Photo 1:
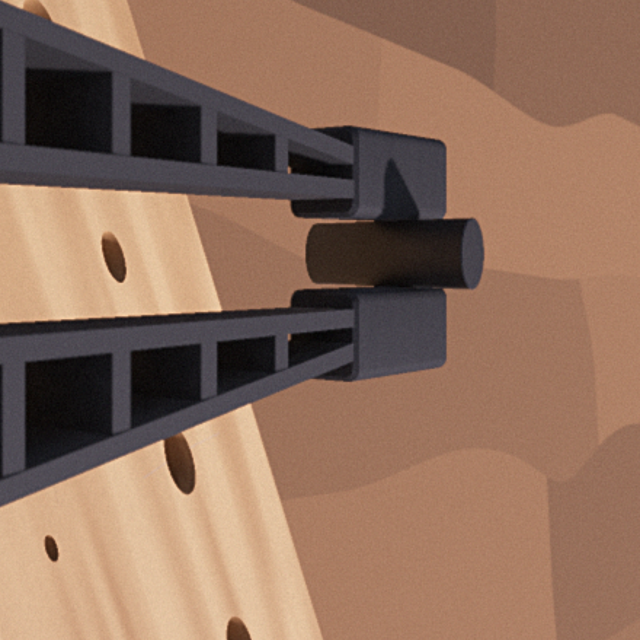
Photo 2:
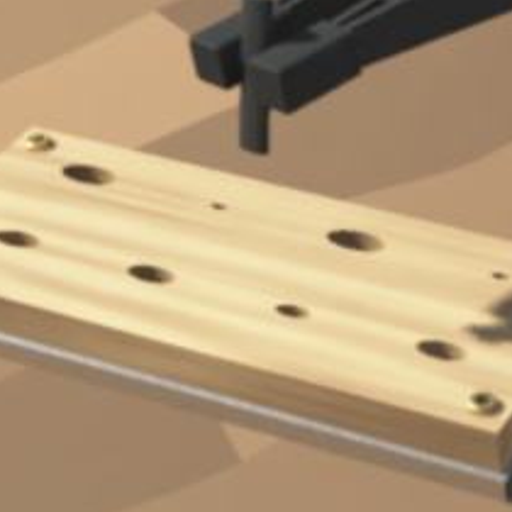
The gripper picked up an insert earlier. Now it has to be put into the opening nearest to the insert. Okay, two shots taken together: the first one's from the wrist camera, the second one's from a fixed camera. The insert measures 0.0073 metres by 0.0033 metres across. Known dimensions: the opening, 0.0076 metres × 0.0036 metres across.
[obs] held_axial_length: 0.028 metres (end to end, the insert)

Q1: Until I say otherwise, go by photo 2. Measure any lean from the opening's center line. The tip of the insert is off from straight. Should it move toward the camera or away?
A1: away

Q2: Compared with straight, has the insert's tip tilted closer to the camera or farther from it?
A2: Closer to the camera.

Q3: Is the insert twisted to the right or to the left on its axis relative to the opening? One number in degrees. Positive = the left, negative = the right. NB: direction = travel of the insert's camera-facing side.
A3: 19.1

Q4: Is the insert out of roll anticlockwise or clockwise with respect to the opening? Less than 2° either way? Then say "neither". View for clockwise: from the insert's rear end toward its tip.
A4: Clockwise

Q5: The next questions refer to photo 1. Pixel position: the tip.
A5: (315,253)

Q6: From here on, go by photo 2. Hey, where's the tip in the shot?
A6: (253,149)

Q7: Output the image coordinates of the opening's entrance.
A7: (292,311)

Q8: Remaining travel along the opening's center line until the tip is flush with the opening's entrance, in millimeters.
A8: 34.9 mm

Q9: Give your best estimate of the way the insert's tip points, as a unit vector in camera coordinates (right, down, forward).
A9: [-0.09, 0.91, 0.40]

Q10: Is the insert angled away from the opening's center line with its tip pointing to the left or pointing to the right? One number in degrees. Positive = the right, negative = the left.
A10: -9.5

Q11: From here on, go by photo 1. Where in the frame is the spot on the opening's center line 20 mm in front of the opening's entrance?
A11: (218,242)

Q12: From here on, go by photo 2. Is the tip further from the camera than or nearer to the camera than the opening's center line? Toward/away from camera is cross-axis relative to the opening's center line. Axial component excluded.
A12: Further

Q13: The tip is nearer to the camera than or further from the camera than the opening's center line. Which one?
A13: Further

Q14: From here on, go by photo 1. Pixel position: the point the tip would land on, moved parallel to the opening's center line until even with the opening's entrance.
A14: (121,277)

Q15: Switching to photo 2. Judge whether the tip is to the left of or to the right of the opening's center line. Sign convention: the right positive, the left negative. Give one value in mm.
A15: -2.7

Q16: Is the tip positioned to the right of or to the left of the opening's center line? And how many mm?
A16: Left, 2.7 mm

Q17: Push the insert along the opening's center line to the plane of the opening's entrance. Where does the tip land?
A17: (277,308)

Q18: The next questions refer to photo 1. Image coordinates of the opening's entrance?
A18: (114,256)

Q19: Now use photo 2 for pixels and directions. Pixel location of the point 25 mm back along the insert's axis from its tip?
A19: (257,9)

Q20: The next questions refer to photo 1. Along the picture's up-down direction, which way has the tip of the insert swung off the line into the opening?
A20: Upward

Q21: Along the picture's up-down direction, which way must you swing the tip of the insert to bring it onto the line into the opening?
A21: Downward
